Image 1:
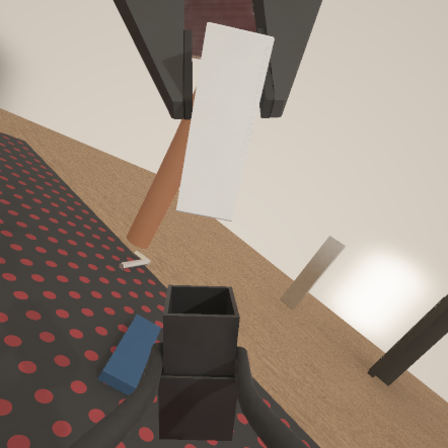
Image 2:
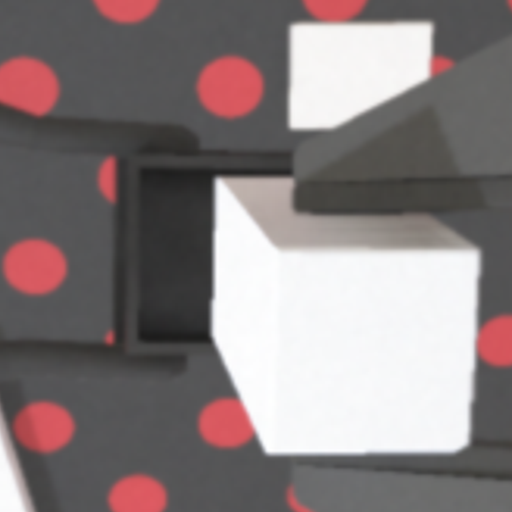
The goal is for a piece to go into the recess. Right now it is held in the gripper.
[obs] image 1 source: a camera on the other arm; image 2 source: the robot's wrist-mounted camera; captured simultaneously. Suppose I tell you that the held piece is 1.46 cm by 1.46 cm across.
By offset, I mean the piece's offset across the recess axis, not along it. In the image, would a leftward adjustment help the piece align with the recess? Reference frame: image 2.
Yes
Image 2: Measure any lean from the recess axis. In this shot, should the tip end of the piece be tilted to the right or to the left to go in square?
It should be tilted to the right.
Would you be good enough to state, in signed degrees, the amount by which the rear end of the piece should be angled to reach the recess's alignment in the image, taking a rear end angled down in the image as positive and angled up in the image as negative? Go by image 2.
-8.9°
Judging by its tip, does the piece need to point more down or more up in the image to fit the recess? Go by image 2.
down
